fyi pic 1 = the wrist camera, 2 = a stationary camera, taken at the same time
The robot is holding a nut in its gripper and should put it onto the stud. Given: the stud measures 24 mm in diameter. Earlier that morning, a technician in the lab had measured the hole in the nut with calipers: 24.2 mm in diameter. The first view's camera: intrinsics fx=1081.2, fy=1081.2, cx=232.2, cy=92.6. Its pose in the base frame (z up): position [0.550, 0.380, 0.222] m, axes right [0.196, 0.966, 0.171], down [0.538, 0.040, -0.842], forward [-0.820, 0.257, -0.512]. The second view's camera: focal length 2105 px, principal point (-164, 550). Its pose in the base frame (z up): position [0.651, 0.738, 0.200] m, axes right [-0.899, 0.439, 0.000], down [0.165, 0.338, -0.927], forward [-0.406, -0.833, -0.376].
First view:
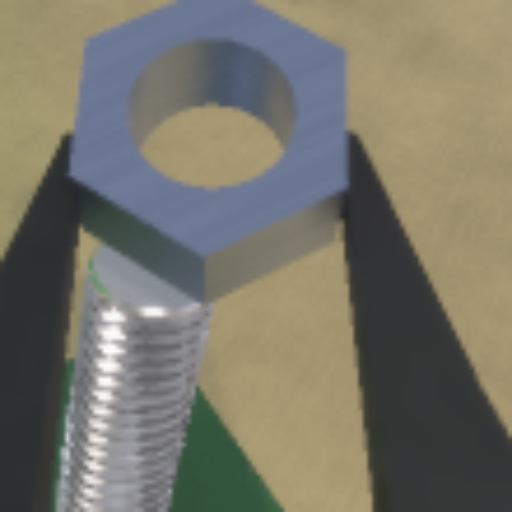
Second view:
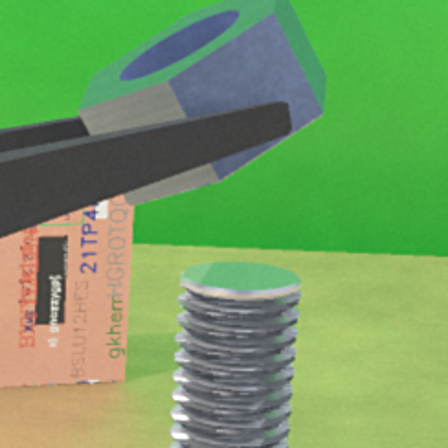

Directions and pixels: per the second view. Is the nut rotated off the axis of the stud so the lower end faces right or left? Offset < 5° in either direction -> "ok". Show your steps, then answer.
Lower end at (228, 142)
20 mm back along its center line: (179, 47)
If it were straight, that would be at (236, 32)
The difference has a component of 55.3 px left
At about 5.59 px/mm, that's 55.3 / 5.59 = 9.9 mm
Its rear end leans asin(9.9 / 20) = 30° that way, so its lower end points right
Answer: right
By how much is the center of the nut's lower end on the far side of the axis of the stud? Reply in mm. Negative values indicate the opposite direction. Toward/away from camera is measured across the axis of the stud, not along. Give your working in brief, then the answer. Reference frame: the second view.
The second view: lower end at (228, 142), stud at (240, 275)
The first view: lower end at (212, 172), stud at (154, 266)
Let g be the gap along the axis, d the offset away from the second view's camera, and s the offset to the right in the second view
s ≈ -4.0 mm
In the second view it looks 24.2 mm out along the axis: 0.97 g + 0.25 d = 24.2
In the first view it looks 6.3 mm across the axis (right is positive): -0.93 d + 0.38 s = 6.3
Solving: g = 27.1 mm, d = -8.4 mm
Answer: -8.4
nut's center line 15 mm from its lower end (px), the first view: (212, 127)
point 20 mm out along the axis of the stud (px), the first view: (170, 176)
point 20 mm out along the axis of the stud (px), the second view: (248, 172)
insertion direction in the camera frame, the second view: [0.00, 0.93, 0.38]
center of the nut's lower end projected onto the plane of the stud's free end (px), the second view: (218, 285)
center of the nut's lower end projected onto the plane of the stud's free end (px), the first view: (186, 299)
